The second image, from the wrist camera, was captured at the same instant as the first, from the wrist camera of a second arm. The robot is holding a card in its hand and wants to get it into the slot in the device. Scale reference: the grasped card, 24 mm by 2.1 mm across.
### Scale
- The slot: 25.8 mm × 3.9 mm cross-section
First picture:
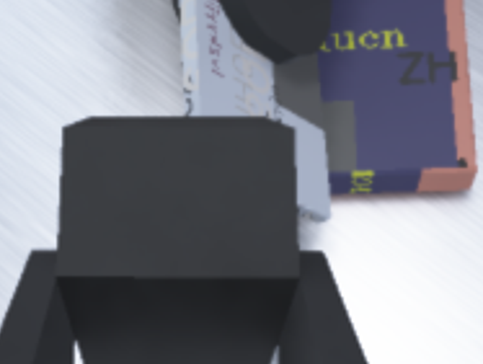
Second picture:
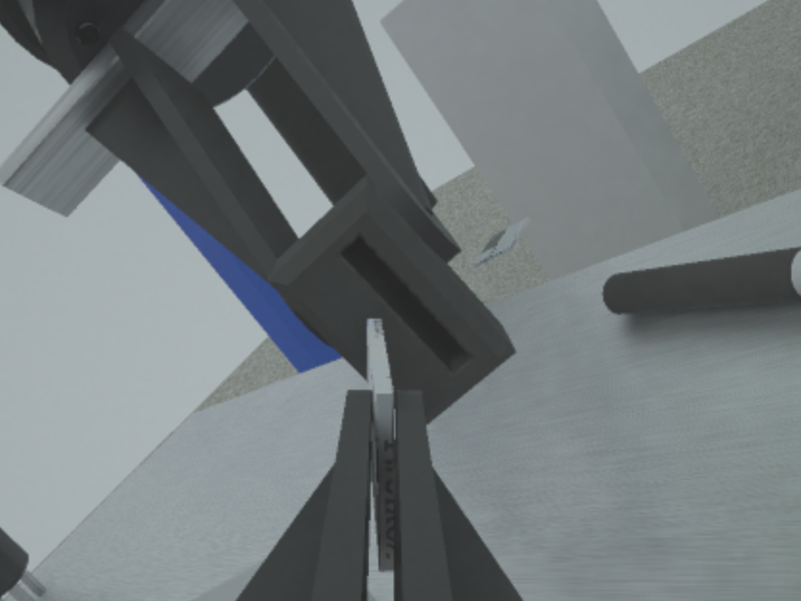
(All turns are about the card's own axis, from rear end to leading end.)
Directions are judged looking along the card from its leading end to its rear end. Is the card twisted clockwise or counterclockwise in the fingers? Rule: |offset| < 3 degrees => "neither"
neither
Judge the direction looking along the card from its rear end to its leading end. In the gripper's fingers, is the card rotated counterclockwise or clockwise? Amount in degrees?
counterclockwise, 2 degrees
